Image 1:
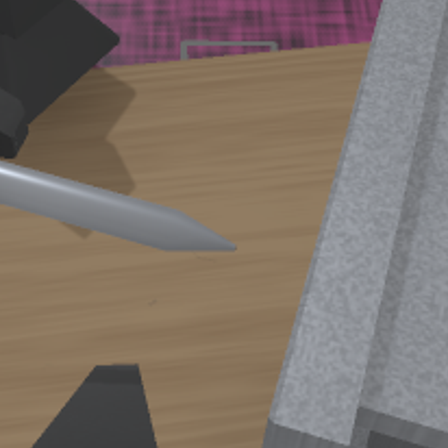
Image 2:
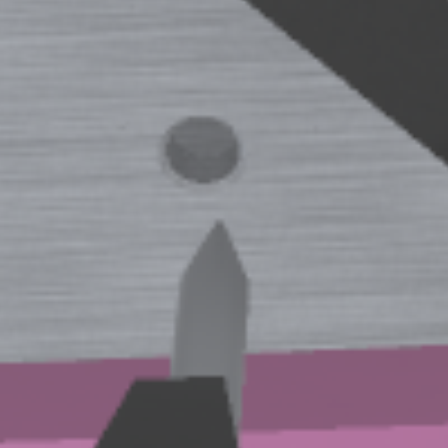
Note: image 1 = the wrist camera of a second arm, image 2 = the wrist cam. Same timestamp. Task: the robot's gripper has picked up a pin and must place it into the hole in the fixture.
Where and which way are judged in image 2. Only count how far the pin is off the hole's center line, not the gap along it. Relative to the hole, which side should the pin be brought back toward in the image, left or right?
Left
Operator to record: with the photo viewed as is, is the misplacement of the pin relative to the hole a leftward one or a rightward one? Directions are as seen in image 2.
Rightward
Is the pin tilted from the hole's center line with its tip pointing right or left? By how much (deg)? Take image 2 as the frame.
0°
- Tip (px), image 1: [235, 248]
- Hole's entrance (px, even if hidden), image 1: [319, 262]
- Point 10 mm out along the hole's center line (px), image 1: [239, 240]
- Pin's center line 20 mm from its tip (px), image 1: [83, 205]
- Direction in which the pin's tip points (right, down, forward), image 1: [0.95, 0.25, -0.17]
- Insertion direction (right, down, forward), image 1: [0.95, 0.25, -0.16]
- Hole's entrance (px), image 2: [202, 155]
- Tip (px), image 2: [219, 225]
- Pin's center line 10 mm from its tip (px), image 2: [213, 302]
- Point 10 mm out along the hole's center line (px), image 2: [195, 223]
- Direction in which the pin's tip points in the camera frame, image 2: [0.01, -0.35, 0.93]
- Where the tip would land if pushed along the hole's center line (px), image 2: [226, 154]
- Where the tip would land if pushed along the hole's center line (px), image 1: [317, 270]
